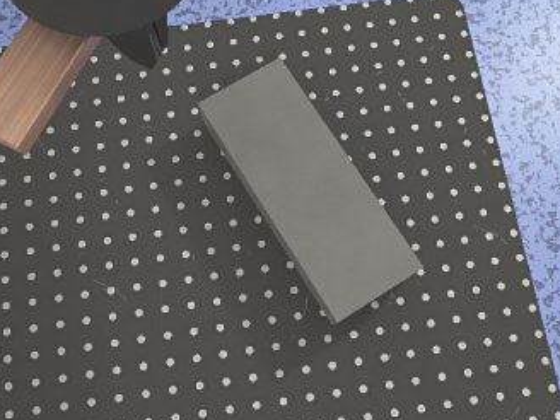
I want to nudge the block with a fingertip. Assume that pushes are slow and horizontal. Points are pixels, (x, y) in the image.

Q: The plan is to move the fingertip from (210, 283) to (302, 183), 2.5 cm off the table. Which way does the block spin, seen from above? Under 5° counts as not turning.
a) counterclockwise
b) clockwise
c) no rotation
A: c
